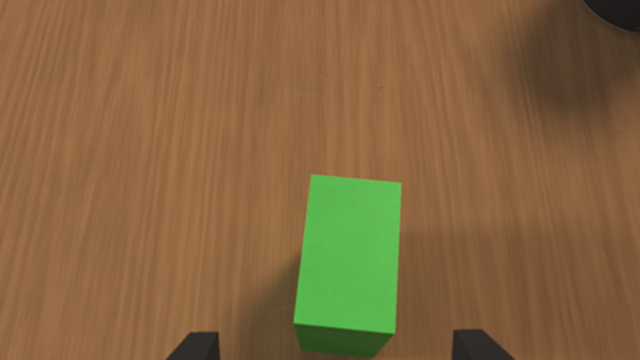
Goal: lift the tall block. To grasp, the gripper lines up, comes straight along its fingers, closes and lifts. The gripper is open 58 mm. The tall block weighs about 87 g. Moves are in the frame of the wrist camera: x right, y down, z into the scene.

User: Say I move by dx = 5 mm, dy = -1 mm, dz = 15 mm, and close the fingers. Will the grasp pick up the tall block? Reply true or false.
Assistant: false

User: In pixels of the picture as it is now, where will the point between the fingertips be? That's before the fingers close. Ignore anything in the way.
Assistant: (353, 326)

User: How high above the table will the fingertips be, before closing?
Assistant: 75 mm

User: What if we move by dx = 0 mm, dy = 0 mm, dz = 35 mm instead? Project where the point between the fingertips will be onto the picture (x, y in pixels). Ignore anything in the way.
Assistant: (332, 311)

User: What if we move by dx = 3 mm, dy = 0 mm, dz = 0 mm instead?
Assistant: (349, 345)

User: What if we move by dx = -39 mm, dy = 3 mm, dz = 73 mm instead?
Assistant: (228, 293)

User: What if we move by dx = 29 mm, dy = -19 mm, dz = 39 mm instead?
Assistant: (422, 250)
